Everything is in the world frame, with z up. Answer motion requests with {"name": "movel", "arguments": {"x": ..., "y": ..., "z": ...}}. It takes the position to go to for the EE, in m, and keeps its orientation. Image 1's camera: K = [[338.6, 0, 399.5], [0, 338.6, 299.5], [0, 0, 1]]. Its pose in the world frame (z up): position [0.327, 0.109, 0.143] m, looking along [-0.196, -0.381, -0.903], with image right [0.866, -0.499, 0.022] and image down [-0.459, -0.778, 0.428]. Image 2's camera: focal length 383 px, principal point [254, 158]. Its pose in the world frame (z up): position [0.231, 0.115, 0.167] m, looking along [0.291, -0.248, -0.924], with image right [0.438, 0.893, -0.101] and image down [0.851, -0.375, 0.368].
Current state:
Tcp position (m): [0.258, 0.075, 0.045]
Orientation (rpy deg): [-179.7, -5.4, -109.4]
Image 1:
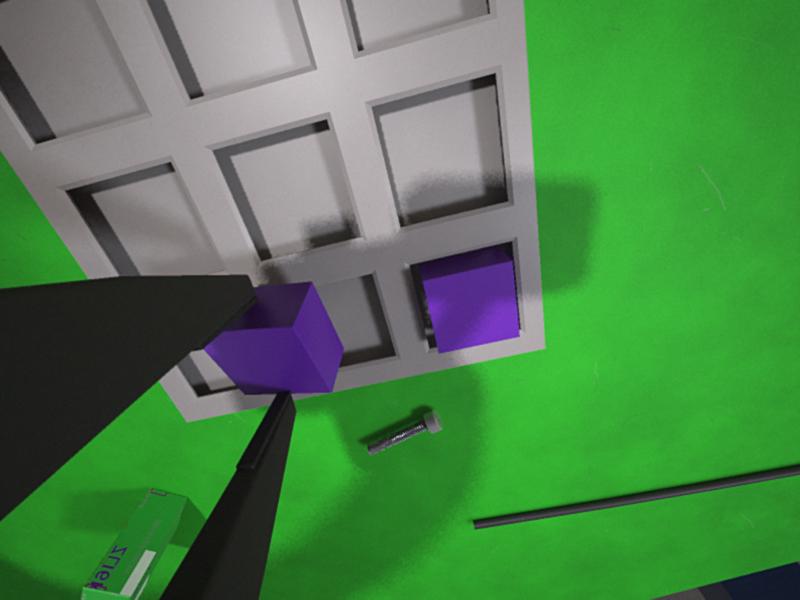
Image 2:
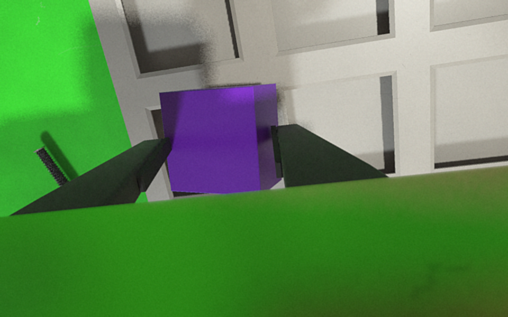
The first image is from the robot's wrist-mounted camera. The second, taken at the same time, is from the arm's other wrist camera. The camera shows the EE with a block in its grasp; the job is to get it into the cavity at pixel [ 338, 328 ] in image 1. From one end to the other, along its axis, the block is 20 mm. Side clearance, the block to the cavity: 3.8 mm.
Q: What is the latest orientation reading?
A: [-179.7, -5.4, -109.4]
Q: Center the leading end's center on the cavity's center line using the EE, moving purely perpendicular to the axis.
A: {"name": "movel", "arguments": {"x": 0.264, "y": 0.055, "z": 0.045}}
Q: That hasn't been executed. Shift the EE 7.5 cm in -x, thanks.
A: {"name": "movel", "arguments": {"x": 0.183, "y": 0.075, "z": 0.045}}
